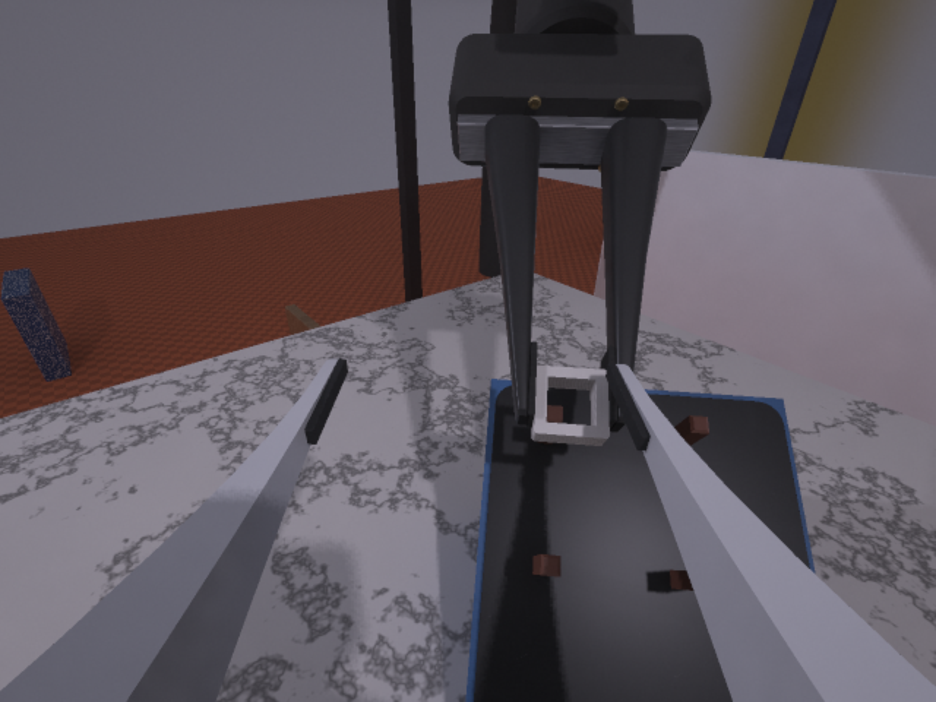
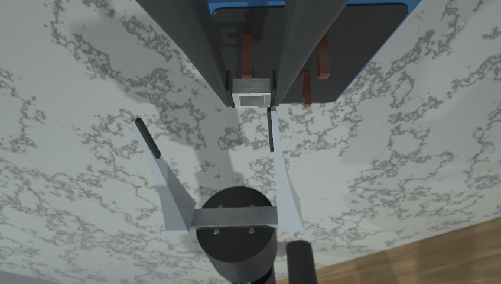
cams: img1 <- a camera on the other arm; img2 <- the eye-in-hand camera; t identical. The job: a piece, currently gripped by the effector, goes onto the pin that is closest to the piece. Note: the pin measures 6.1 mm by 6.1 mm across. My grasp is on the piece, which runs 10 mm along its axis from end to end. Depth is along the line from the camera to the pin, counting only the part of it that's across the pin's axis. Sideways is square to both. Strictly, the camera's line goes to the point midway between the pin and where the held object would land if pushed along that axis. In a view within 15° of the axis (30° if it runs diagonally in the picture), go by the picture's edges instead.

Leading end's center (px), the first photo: (567, 410)
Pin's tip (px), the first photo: (554, 413)
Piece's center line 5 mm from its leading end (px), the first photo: (569, 405)
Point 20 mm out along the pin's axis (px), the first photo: (562, 393)
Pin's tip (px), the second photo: (246, 78)
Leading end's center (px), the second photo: (252, 87)
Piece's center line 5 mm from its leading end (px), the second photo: (252, 94)
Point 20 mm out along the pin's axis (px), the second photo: (246, 107)
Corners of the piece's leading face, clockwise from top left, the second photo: (232, 78), (271, 78), (269, 94), (235, 94)
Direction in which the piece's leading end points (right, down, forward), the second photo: [0.01, -0.98, 0.22]
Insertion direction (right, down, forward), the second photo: [0.01, -0.98, 0.22]
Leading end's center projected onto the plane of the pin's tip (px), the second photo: (252, 78)
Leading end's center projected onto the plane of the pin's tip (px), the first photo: (564, 415)
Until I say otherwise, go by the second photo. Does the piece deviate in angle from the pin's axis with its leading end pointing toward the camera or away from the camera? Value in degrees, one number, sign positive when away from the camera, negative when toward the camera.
0
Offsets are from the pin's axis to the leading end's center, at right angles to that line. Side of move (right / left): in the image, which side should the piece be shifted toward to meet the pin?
Left
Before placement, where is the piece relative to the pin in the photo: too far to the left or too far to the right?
It's too far to the right.
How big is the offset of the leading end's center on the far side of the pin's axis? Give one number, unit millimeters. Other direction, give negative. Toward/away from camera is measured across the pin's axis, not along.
0
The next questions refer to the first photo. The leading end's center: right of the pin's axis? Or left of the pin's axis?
Right
